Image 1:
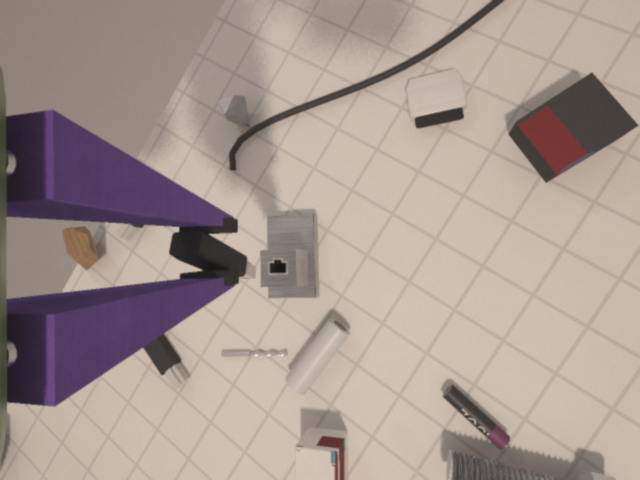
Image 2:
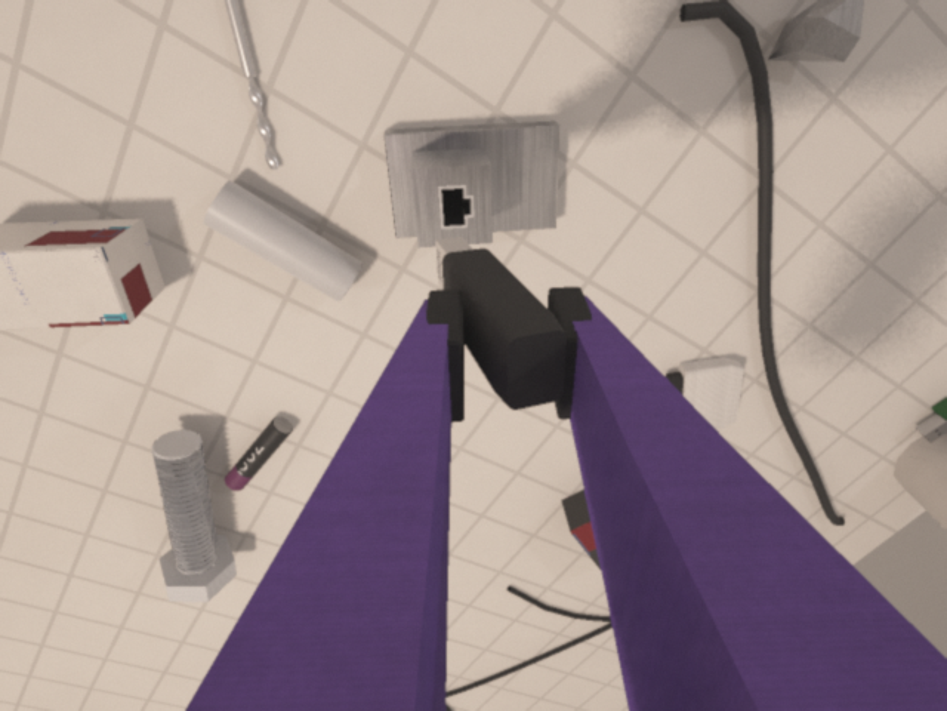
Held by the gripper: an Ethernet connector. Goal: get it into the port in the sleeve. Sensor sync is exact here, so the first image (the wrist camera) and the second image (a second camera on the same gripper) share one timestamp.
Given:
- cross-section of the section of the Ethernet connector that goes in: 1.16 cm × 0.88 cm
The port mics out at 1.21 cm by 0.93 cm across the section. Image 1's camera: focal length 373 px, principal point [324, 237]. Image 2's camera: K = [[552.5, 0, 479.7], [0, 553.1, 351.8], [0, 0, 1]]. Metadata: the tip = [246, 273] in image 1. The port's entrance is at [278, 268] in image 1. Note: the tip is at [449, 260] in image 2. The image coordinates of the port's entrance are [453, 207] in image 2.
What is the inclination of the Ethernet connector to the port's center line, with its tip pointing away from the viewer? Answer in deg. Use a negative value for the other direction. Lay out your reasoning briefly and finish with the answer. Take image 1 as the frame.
Tip at [246, 273]
50 mm back along its center line: [192, 246]
If it were straight, that would be at [191, 273]
The difference has a component of 1.7 px away from the viewer
At about 2.08 px/mm, that's 1.7 / 2.08 = 0.8 mm
Its back end leans asin(0.8 / 50) = 1° that way, so its tip points toward the viewer
=> -1
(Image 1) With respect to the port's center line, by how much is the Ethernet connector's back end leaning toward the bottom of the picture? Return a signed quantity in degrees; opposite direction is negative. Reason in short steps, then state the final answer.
Tip at [246, 273]
50 mm back along its center line: [192, 246]
If it were straight, that would be at [191, 273]
The difference has a component of 27.0 px toward the top of the picture
At about 2.38 px/mm, that's 27.0 / 2.38 = 11.3 mm
Its back end leans asin(11.3 / 50) = 13° that way, so its tip points toward the bottom of the picture
=> -13
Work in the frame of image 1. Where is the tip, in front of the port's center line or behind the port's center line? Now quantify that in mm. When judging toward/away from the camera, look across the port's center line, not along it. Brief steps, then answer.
Image 1: tip at [246, 273], port at [278, 268]
Image 2: tip at [449, 260], port at [453, 207]
Let g be the gap along the axis, d the offset away from image 1's camera, and s the offset downward in image 1
s ≈ 3.0 mm
In image 1 it looks 17.0 mm out along the axis: 0.38 g + 0.93 d - 0.01 s = 17.0
In image 2 it looks 12.4 mm out along the axis: 0.28 g - 0.95 d - 0.12 s = 12.4
Solving: g = 45.1 mm, d = -0.1 mm
=> 0.1 mm in front
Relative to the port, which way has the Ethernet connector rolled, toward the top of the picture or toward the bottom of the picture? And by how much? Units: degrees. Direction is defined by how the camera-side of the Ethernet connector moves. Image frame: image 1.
1° down
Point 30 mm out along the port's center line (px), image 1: [258, 267]
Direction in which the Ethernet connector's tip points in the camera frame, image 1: [0.27, 0.31, 0.91]
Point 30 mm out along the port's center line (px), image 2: [458, 239]
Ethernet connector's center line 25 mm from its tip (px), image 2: [480, 299]
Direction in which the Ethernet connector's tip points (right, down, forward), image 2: [-0.31, -0.47, 0.82]
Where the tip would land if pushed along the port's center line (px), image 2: [444, 207]
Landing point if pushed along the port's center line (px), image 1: [278, 272]
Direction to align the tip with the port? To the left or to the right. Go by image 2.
Right
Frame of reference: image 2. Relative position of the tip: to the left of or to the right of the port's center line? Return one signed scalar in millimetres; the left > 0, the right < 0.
3.0
